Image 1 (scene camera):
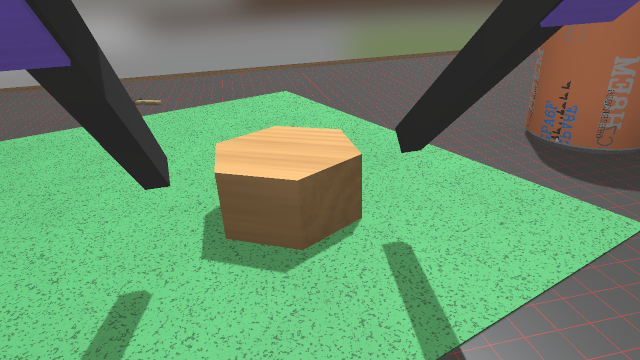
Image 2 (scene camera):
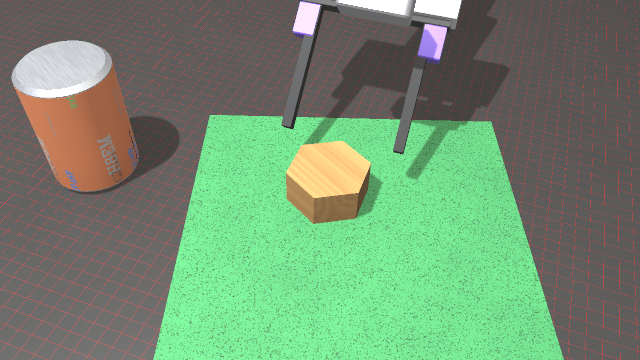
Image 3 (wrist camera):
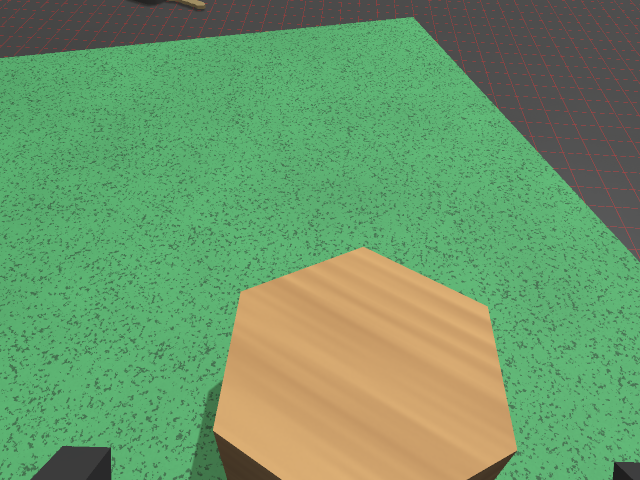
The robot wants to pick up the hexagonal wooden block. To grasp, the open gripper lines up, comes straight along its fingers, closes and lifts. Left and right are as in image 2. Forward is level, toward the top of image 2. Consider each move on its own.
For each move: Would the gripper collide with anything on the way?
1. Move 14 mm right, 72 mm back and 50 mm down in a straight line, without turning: Yes.
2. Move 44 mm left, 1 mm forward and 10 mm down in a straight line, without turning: Yes.
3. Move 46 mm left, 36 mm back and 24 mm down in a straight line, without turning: Yes.
